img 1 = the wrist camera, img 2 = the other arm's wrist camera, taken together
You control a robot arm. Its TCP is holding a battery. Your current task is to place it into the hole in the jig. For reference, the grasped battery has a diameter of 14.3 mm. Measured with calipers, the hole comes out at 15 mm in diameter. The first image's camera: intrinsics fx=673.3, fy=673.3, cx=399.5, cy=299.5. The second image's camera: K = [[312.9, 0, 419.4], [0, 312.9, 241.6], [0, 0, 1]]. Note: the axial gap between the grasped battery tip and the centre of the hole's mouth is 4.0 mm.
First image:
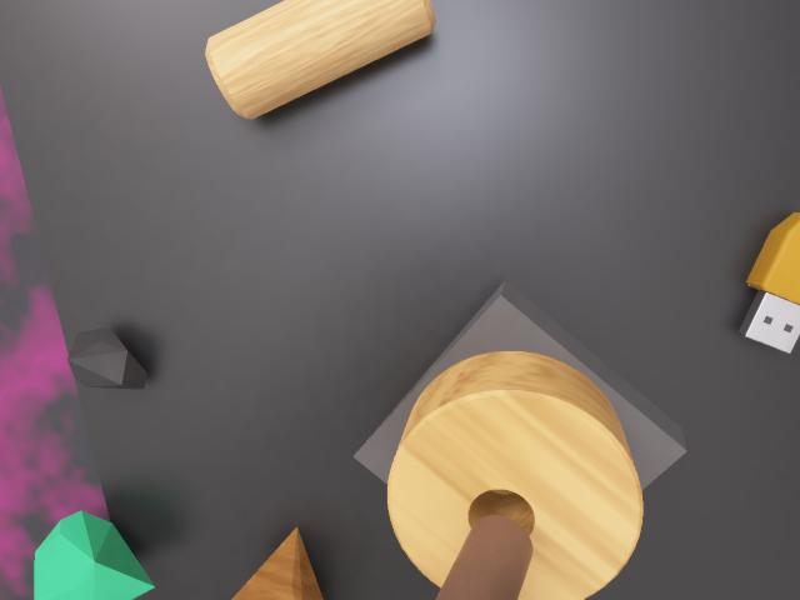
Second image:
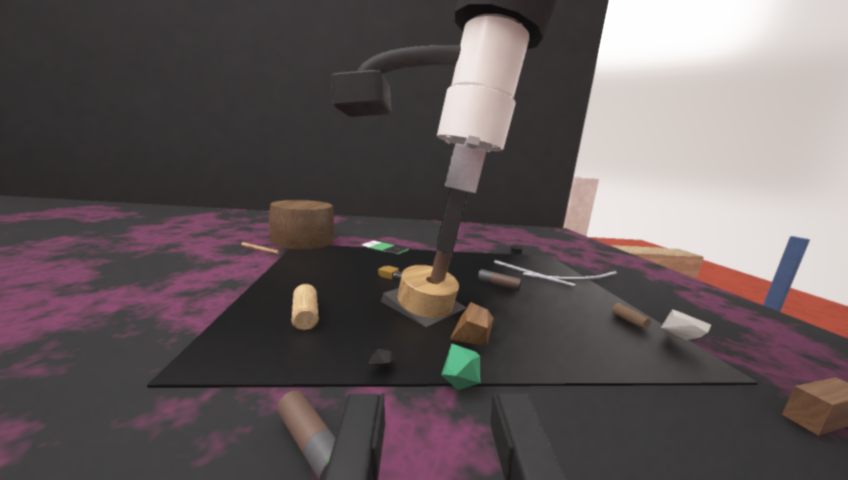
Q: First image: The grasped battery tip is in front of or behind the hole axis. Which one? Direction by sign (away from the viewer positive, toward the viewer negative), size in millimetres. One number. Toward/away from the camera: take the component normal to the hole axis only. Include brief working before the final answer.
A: The first image: tip at (501, 543), hole at (501, 518)
The second image: tip at (437, 277), hole at (433, 280)
Let g be the gap along the axis, d the offset away from the first image's camera, and s the offset to the right in the first image
s ≈ 0.2 mm
In the first image it looks 5.2 mm out along the axis: 0.55 g + 0.84 d = 5.2
In the second image it looks 3.8 mm out along the axis: 0.89 g + 0.02 d + 0.46 s = 3.8
Solving: g = 4.1 mm, d = 3.5 mm
Answer: +3.5

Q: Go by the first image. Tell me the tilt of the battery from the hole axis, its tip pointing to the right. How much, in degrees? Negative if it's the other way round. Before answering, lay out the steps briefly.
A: Tip at (501, 543)
10 mm back along its center line: (489, 570)
If it were straight, that would be at (499, 572)
The difference has a component of 10.3 px to the left
At about 4.89 px/mm, that's 10.3 / 4.89 = 2.1 mm
Its rear end leans asin(2.1 / 10) = 12° that way, so its tip points to the right
Answer: +12

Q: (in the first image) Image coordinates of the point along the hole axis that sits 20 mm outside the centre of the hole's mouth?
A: (498, 576)

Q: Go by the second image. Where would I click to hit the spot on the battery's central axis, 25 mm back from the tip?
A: (443, 257)

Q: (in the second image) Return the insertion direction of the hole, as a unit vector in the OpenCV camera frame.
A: [-0.20, 0.91, 0.36]

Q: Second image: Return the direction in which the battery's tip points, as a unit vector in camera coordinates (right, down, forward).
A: [-0.18, 0.81, 0.55]

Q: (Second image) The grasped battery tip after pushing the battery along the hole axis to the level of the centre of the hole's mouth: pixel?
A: (436, 281)

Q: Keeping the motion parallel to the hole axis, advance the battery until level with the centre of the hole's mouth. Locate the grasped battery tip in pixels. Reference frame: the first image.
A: (501, 532)

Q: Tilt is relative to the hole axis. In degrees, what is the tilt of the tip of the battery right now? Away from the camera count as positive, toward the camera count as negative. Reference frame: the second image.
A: +12°

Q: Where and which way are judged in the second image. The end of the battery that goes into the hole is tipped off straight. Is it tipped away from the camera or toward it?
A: away
